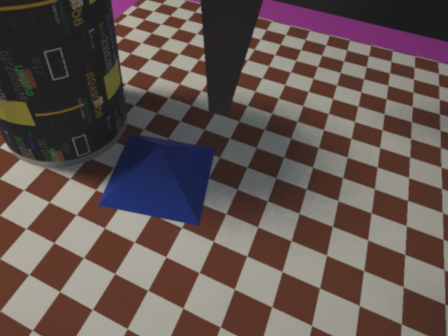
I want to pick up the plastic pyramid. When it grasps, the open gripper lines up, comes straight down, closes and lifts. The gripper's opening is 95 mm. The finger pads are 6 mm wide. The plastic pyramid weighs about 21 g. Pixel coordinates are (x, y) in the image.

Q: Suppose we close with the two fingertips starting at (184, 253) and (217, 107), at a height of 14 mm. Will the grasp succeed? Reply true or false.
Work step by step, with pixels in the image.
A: Way in: clear.
Between the pads: nothing. They close 8 mm short of it.
Answer: false
